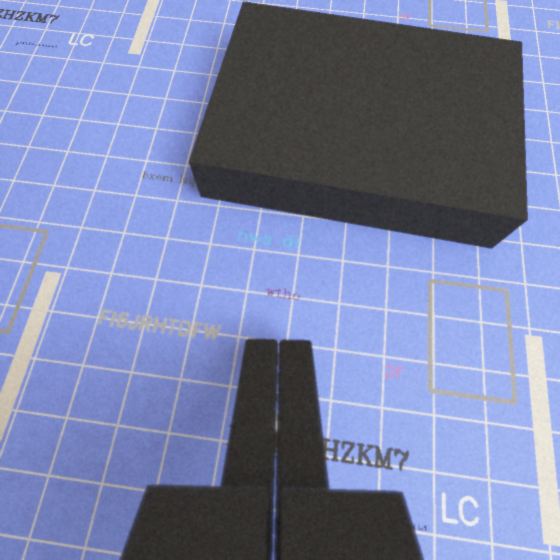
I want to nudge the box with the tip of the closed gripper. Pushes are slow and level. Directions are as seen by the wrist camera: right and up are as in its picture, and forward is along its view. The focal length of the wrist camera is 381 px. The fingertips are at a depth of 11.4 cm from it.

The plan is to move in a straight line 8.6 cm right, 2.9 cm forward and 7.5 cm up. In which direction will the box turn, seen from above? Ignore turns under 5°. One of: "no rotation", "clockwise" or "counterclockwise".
counterclockwise
